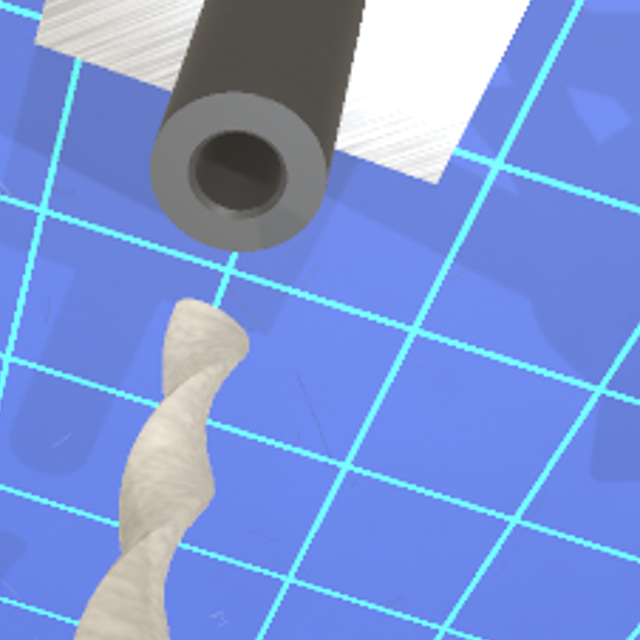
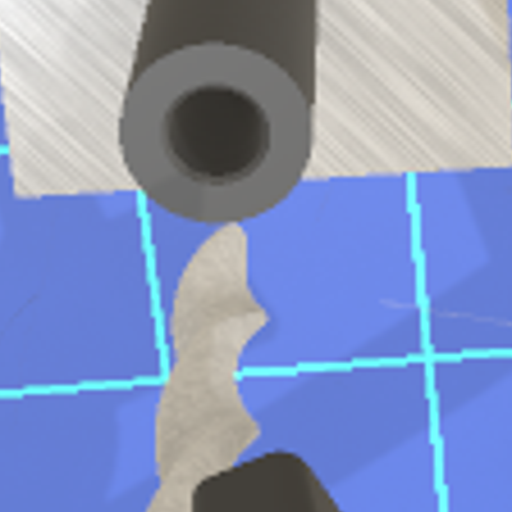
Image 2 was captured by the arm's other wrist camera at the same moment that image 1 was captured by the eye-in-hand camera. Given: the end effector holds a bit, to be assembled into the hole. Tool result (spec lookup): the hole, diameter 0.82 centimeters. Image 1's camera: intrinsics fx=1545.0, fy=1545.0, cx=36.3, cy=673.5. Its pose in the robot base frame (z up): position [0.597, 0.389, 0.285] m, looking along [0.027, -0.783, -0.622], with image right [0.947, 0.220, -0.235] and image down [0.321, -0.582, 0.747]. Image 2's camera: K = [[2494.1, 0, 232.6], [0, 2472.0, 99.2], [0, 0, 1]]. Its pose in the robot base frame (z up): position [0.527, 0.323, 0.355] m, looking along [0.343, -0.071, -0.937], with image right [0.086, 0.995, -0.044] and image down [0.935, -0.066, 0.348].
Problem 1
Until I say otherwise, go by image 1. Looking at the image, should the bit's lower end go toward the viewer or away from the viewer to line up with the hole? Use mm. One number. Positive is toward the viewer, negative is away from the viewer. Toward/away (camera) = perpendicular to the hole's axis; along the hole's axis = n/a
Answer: -2

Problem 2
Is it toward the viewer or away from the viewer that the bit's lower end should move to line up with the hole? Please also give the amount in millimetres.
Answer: away, 2 mm

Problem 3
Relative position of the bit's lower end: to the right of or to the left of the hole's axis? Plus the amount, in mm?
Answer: right, 1 mm

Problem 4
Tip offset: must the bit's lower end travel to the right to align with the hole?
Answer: no

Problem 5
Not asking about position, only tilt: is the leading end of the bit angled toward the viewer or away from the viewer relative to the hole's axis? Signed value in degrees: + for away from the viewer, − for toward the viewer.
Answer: 0

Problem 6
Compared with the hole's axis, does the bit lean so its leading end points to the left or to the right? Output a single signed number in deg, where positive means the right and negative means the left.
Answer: 0
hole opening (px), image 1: (237, 175)
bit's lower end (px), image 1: (212, 323)
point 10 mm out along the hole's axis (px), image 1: (219, 236)
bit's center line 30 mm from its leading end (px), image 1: (142, 579)
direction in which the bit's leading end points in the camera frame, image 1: [0.24, -0.75, 0.62]
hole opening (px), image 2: (215, 134)
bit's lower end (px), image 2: (226, 263)
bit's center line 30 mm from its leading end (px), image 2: (204, 449)
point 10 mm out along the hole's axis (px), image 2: (209, 178)
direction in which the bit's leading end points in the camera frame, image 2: [0.04, -0.35, 0.94]
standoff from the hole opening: 25 mm
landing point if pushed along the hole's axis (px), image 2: (239, 146)
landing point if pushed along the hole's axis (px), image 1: (256, 162)
